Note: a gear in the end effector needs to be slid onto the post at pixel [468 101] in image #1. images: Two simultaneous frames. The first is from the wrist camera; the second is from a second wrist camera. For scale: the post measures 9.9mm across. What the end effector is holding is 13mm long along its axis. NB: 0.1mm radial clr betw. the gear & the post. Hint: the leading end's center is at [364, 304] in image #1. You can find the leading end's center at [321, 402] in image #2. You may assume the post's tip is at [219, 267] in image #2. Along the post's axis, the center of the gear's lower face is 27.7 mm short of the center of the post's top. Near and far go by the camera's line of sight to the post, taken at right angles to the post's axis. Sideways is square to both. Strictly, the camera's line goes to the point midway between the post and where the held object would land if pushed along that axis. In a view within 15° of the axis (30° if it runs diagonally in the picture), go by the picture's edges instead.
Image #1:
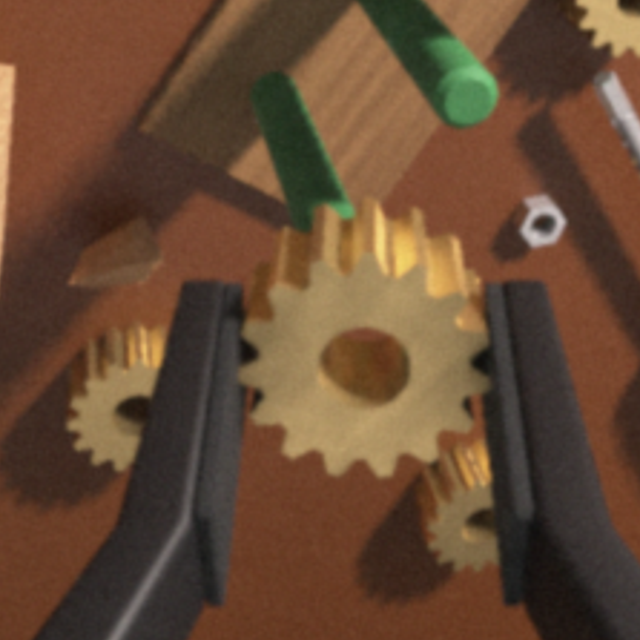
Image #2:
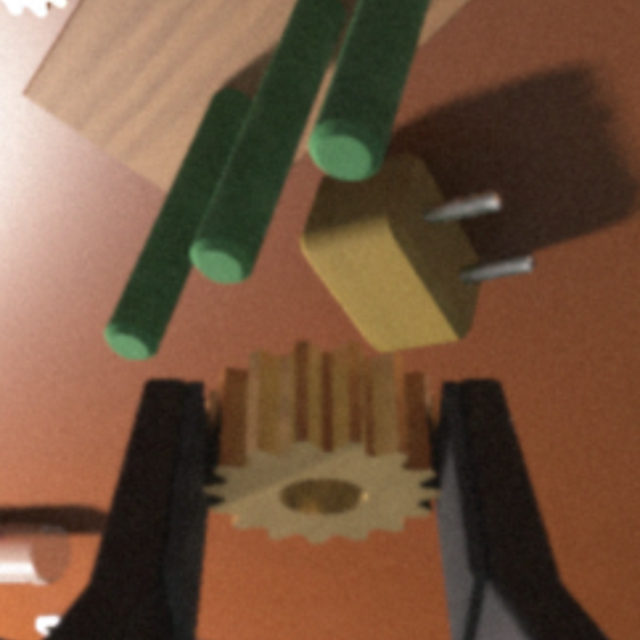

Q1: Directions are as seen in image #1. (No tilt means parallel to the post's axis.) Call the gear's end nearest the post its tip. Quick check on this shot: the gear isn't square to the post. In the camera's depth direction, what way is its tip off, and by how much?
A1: Away from the camera, 9.8°
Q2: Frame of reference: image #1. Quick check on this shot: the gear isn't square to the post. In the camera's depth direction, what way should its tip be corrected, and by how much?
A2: Toward the camera, 9.8°
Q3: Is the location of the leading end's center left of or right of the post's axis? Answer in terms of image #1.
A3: left
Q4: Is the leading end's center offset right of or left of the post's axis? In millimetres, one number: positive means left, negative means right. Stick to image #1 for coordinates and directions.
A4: +25.2
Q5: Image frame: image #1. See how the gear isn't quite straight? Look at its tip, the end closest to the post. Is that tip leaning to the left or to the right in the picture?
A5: Right
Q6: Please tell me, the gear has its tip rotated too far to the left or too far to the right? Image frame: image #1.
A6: Too far to the right.
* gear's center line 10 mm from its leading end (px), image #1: [364, 353]
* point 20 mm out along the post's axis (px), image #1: [519, 166]
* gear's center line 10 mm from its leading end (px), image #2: [322, 475]
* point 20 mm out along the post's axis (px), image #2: [177, 372]
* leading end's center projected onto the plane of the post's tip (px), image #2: [368, 241]
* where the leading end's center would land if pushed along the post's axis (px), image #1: [318, 190]
